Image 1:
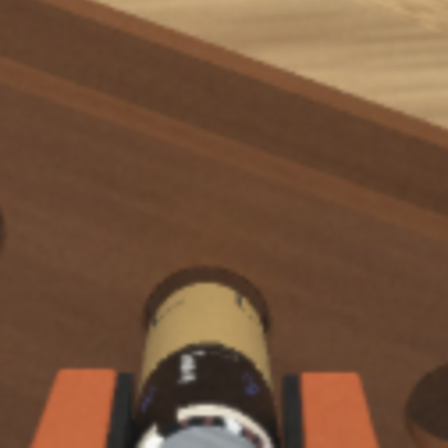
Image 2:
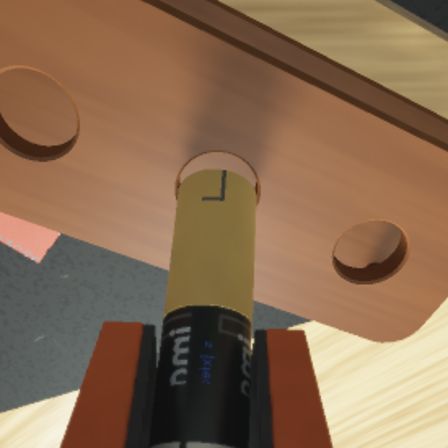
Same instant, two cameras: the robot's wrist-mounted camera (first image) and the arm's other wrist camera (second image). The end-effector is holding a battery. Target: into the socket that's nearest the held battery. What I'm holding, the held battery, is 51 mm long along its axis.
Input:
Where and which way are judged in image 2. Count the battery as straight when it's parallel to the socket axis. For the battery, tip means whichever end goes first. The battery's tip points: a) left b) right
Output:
b
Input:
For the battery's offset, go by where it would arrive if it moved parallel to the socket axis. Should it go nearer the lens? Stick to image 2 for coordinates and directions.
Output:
No
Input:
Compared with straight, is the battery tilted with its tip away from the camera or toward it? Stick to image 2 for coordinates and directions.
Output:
It's tilted with its tip toward the camera.
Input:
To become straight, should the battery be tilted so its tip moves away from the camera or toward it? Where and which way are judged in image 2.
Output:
It should be tilted so its tip moves away from the camera.
